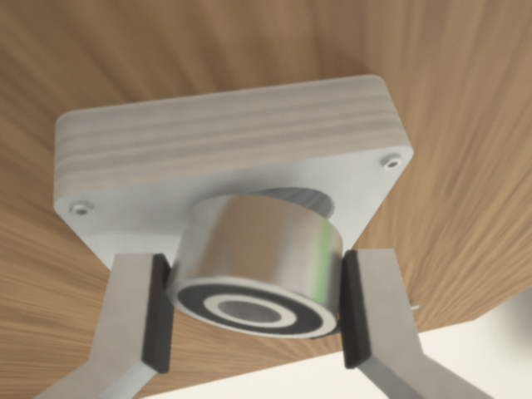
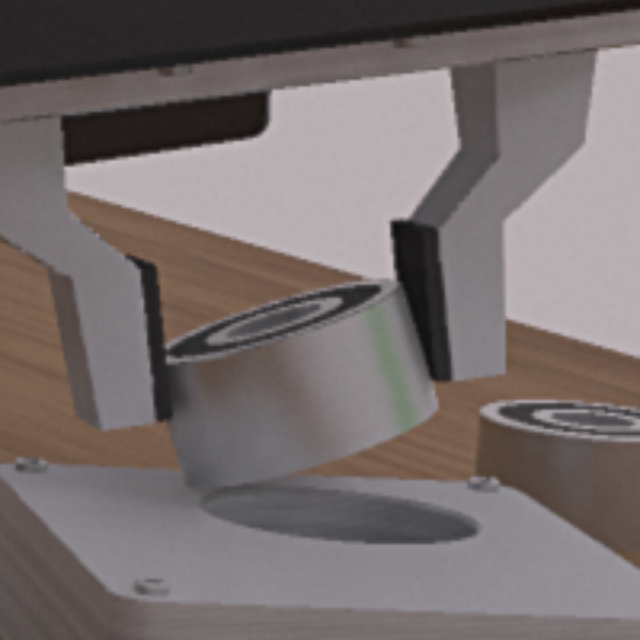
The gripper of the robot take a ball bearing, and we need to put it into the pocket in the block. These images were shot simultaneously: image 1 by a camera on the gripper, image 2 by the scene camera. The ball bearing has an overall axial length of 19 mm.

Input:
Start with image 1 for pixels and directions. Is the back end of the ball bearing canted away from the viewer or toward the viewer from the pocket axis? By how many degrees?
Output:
7° toward
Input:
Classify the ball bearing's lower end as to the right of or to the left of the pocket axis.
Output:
Left
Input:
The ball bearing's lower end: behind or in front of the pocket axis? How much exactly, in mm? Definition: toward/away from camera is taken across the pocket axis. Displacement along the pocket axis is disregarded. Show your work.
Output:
Image 1: leading end at (263, 238), pocket at (263, 224)
Image 2: leading end at (311, 443), pocket at (340, 515)
Let g be the gap along the axis, d the offset away from image 1's camera, and s the offset to the right in image 1
s ≈ -0.7 mm
In image 1 it looks 3.4 mm out along the axis: 0.92 g + 0.39 d = 3.4
In image 2 it looks 9.9 mm out along the axis: 0.98 g - 0.16 d + 0.07 s = 9.9
Solving: g = 8.4 mm, d = -11.0 mm
=> 11.0 mm in front
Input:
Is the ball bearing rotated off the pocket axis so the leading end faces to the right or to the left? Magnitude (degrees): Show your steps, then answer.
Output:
Leading end at (263, 238)
10 mm back along its center line: (256, 276)
If it were straight, that would be at (271, 277)
The difference has a component of 15.0 px to the left
At about 4.31 px/mm, that's 15.0 / 4.31 = 3.5 mm
Its back end leans asin(3.5 / 10) = 20° that way, so its leading end points to the right
=> 20° right
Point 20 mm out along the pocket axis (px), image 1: (278, 294)
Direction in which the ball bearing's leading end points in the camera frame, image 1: [0.17, -0.84, 0.52]
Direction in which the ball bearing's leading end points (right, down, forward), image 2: [0.29, 0.95, 0.04]
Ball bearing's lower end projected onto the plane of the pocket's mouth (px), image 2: (306, 499)
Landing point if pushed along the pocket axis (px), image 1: (257, 208)
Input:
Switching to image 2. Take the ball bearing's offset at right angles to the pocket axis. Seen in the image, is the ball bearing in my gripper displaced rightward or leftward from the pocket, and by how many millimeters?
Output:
Leftward, 4.9 mm
